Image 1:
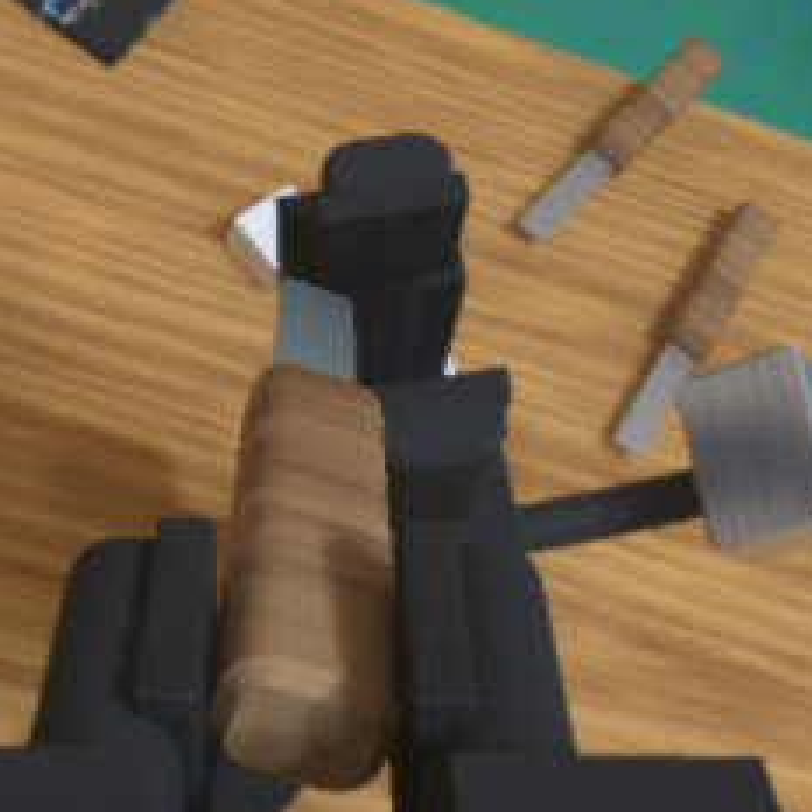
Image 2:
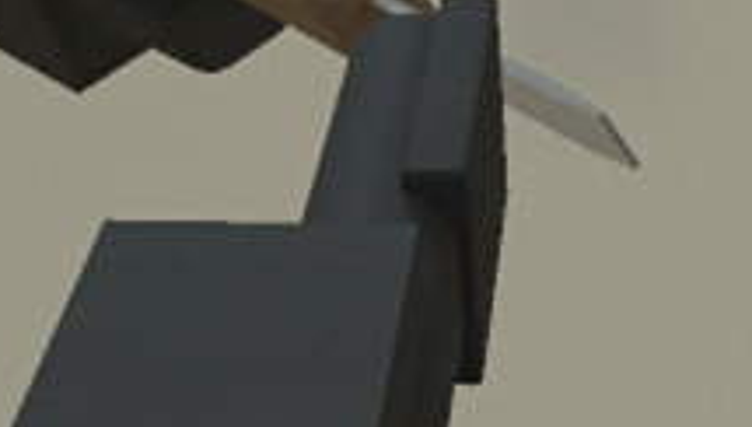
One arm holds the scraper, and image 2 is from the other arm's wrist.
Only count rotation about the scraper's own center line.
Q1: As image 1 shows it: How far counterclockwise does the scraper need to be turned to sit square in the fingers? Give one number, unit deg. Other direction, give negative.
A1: 18
